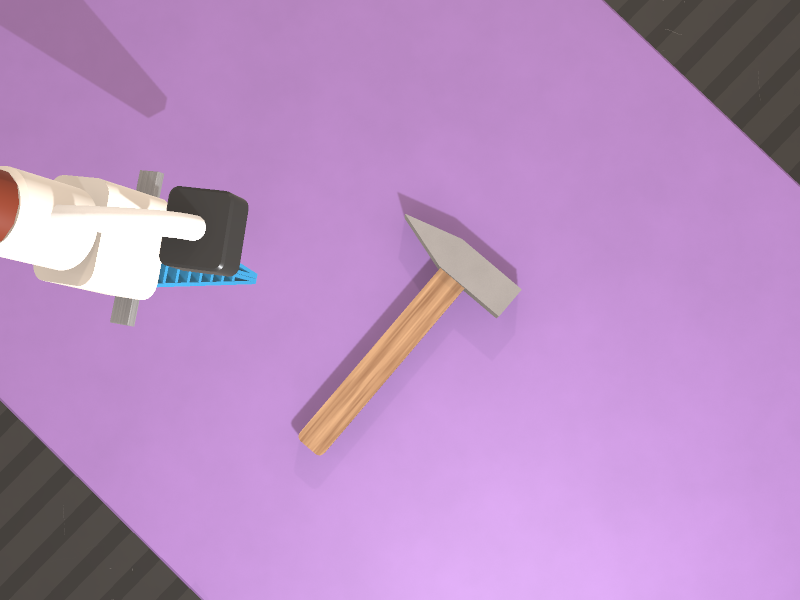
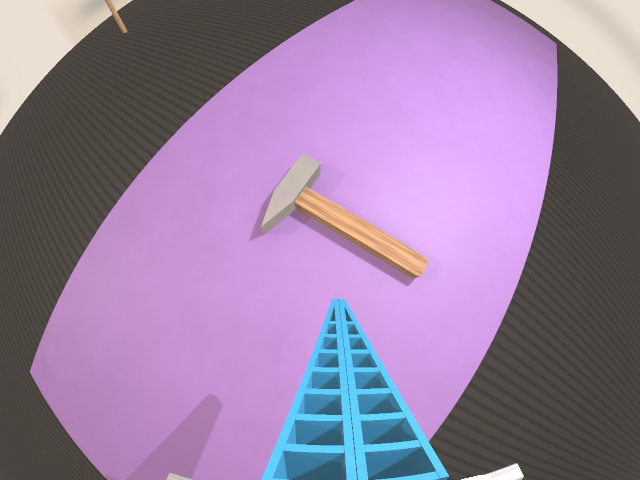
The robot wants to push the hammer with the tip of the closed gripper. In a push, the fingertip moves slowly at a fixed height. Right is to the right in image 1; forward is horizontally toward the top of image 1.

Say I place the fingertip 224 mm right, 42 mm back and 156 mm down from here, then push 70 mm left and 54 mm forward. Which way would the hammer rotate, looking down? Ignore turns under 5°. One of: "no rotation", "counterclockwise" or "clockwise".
no rotation
